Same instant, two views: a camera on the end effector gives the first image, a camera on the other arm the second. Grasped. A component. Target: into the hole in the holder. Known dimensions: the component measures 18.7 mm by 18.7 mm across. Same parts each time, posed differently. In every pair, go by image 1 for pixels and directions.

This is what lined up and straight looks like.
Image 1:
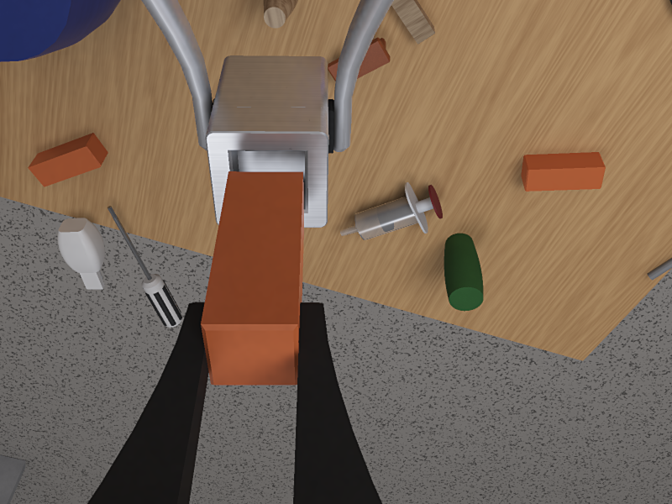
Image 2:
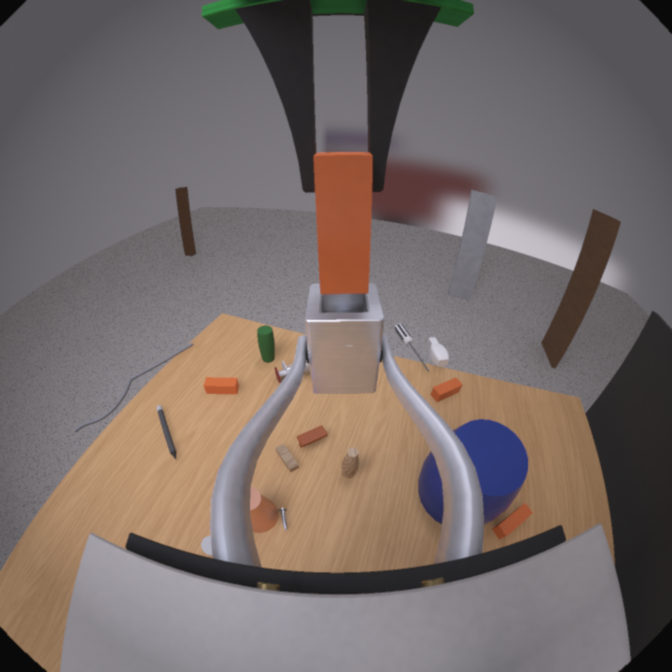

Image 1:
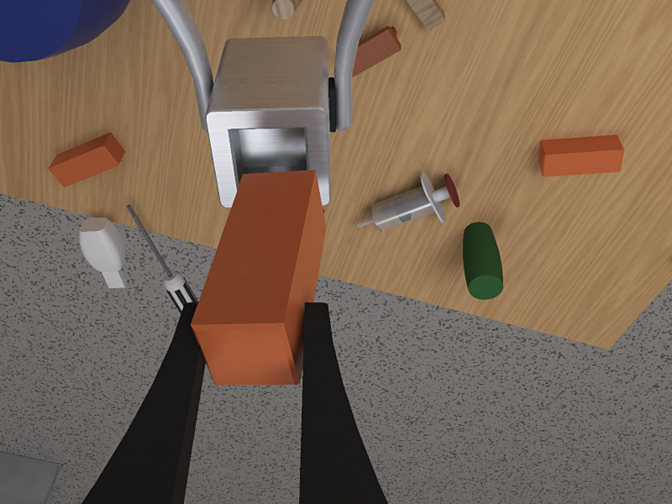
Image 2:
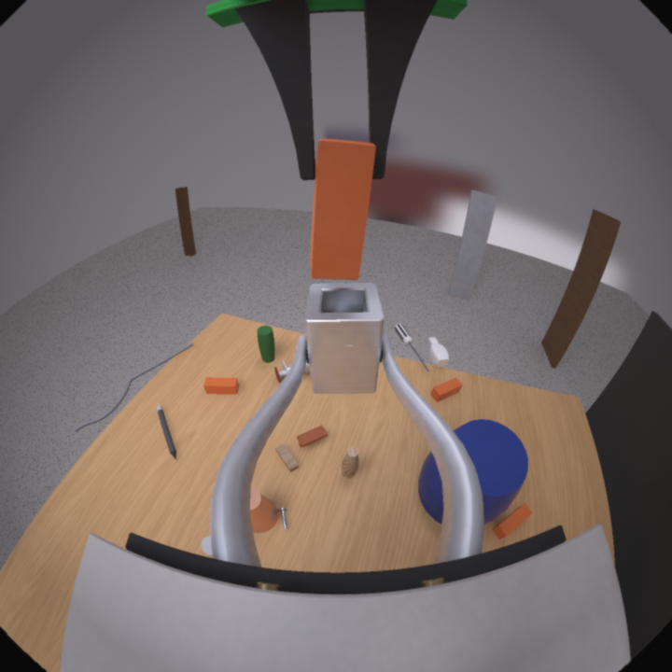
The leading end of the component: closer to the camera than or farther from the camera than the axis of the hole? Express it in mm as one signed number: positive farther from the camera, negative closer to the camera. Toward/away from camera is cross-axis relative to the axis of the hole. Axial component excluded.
+3.3

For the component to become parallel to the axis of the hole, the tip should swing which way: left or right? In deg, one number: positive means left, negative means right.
+6

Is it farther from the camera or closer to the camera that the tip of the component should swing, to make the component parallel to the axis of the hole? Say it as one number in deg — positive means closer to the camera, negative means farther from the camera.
-1

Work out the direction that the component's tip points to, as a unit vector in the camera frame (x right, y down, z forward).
[0.10, -0.66, 0.74]

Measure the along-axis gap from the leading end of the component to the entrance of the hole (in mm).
11.9 mm

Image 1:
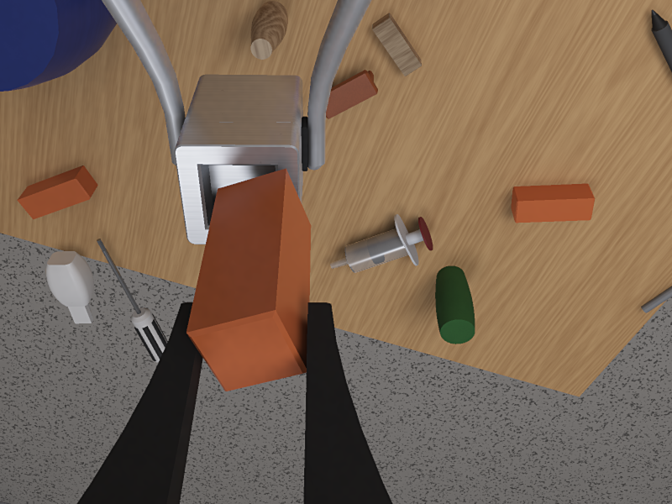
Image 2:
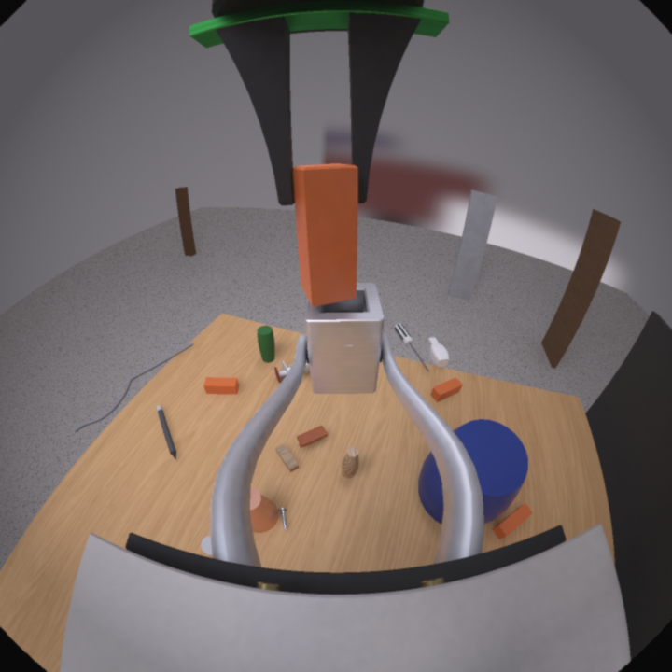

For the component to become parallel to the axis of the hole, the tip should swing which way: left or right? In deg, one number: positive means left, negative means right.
0

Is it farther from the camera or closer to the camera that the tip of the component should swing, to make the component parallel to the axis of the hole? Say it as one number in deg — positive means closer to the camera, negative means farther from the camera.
-1

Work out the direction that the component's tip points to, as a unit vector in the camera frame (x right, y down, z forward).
[-0.01, -0.62, 0.78]

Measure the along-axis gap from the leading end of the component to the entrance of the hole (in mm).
2.7 mm

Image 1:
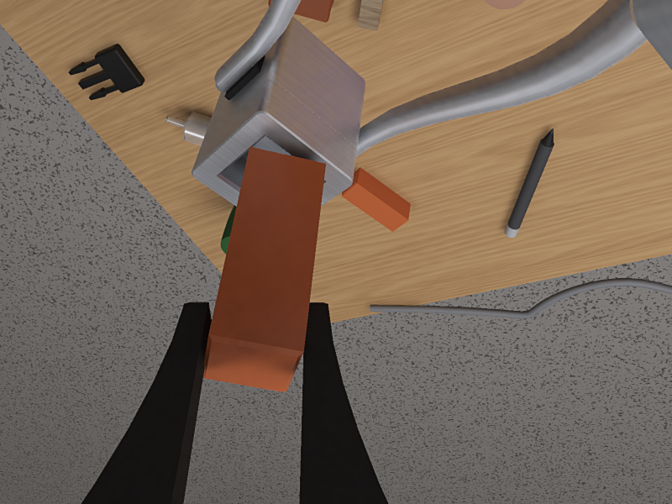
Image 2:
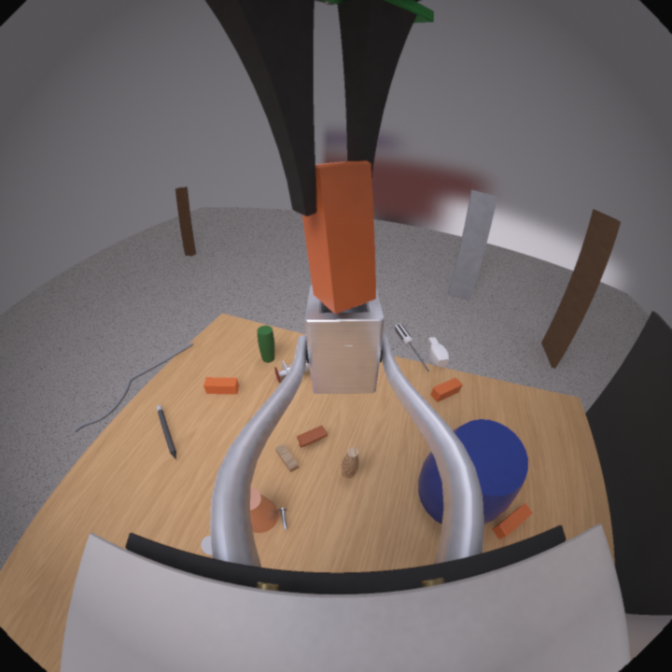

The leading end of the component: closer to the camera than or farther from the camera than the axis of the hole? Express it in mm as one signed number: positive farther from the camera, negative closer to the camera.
-4.8

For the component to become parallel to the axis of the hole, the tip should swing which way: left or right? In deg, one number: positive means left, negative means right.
-3

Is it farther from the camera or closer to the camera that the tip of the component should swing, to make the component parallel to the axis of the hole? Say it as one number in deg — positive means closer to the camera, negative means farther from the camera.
-3

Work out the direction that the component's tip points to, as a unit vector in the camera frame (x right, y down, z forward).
[0.08, -0.80, 0.60]

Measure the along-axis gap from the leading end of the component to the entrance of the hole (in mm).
3.8 mm

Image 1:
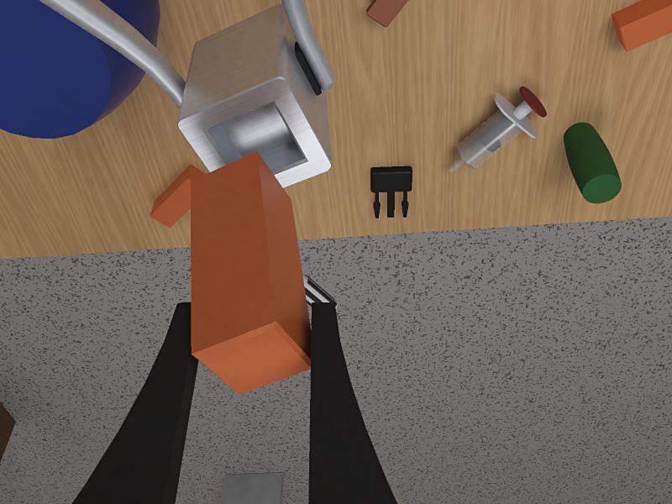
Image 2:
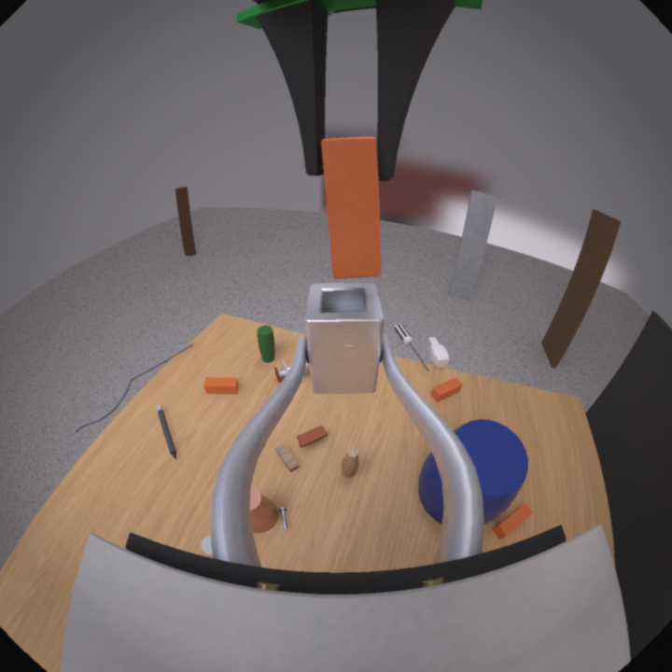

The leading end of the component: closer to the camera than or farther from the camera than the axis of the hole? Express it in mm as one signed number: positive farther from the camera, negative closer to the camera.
+4.7

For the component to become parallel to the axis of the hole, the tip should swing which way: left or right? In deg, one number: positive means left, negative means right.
-6

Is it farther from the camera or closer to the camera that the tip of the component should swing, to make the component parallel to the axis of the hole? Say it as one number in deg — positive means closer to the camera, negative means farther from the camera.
-4

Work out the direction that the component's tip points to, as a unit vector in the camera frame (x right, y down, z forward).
[-0.14, -0.73, 0.67]

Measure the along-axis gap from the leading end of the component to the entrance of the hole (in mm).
12.4 mm
